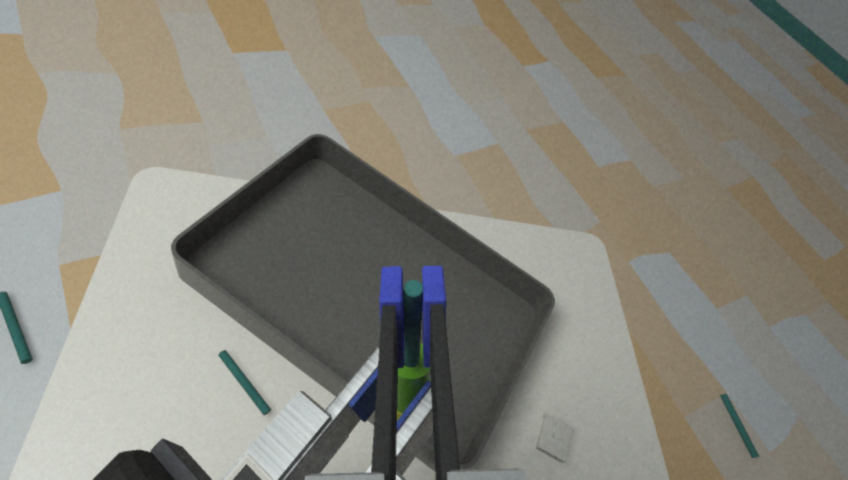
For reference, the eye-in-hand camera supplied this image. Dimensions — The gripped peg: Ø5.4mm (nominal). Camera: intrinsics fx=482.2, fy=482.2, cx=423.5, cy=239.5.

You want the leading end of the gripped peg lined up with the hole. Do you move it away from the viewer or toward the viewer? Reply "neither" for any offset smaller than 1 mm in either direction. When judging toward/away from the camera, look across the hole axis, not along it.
away
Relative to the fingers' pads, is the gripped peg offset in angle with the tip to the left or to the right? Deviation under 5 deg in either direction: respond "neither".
neither
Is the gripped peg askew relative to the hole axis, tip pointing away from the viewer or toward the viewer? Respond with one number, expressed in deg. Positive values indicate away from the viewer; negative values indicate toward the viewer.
+11
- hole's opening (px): (410,359)
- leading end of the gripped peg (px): (411,360)
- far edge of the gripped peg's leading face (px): (412,353)
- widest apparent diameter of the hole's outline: 19 px
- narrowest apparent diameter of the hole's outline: 16 px
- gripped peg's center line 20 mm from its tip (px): (412,334)
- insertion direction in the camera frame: [-0.06, 0.75, 0.66]
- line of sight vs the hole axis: 35 deg
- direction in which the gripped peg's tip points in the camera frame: [-0.03, 0.61, 0.79]
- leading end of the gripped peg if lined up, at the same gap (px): (411,354)
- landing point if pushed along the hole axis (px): (411,365)
